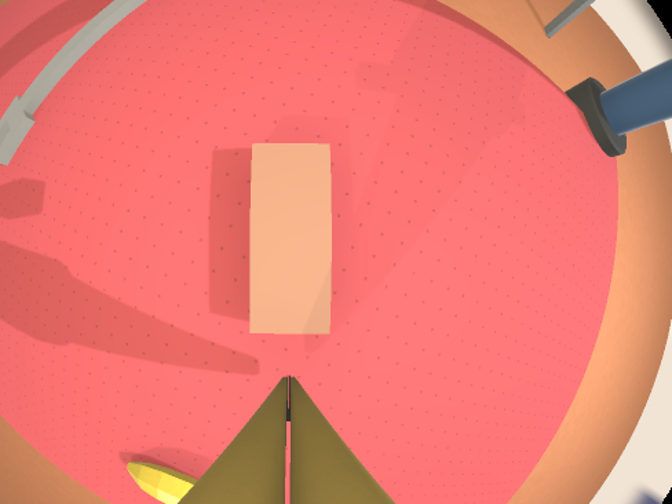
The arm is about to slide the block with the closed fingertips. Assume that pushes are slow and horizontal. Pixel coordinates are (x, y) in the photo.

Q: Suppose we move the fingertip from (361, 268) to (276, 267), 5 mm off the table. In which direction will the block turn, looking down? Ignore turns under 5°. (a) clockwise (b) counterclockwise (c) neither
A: a
